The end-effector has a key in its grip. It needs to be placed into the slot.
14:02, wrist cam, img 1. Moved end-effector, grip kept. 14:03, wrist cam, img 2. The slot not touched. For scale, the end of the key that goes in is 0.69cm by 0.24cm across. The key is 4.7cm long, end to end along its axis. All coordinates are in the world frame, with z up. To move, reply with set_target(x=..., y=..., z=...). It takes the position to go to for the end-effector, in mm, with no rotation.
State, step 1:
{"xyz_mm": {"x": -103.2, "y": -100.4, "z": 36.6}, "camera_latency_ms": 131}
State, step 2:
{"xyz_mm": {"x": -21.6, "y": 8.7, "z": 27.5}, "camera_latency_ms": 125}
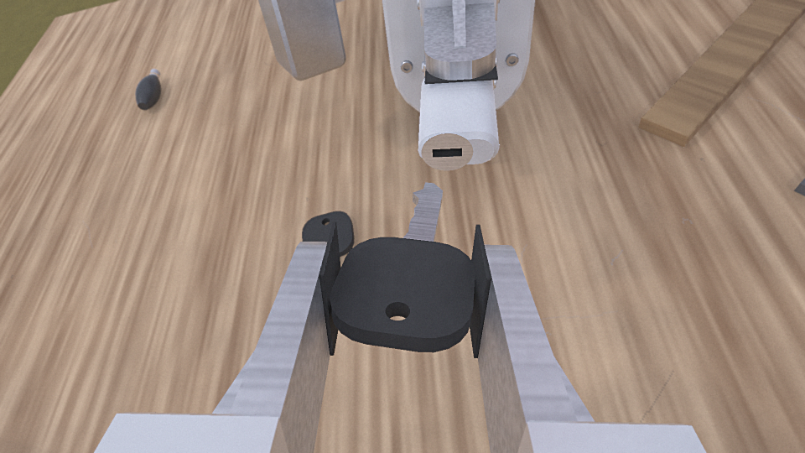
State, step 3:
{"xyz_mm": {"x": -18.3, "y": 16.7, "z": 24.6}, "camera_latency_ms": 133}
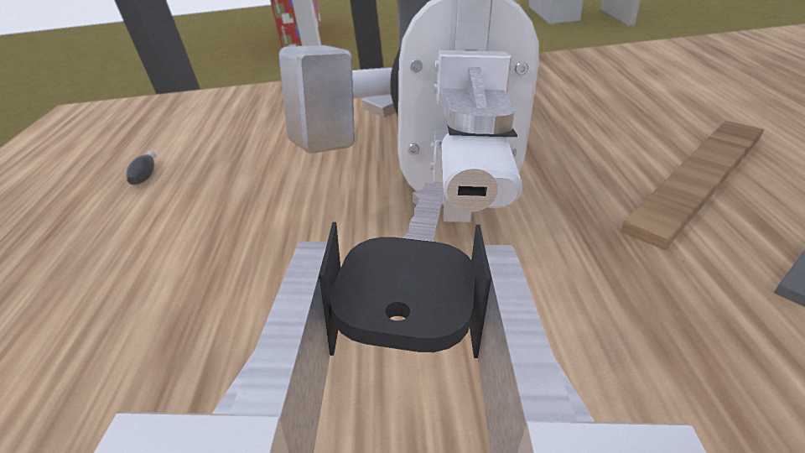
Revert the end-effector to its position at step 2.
set_target(x=-21.6, y=8.7, z=27.5)
